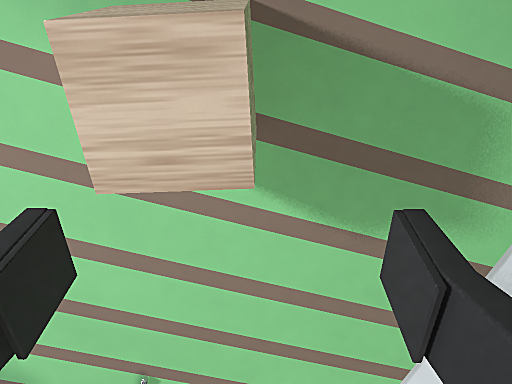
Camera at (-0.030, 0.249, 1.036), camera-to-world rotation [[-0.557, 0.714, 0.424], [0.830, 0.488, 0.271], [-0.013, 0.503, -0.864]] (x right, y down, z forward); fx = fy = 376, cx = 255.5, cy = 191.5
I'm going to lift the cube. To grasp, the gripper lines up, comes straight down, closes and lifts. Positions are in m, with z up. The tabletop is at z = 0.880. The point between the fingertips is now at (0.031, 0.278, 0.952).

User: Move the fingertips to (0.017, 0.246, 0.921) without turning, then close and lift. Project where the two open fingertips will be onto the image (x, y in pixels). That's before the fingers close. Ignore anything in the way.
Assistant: (28, 110) and (312, 109)

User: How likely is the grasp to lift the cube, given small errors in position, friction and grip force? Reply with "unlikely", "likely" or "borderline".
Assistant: likely

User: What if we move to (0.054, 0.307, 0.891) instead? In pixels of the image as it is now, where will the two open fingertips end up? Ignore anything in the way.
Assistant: (167, 222) and (358, 223)

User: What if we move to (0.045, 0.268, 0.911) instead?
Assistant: (76, 190) and (310, 191)

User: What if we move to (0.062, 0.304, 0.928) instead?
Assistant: (130, 288) and (360, 290)

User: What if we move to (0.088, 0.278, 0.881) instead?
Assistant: (90, 232) and (266, 232)

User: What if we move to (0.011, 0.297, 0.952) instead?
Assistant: (156, 227) and (485, 228)

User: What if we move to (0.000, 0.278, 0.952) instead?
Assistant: (110, 162) and (473, 163)
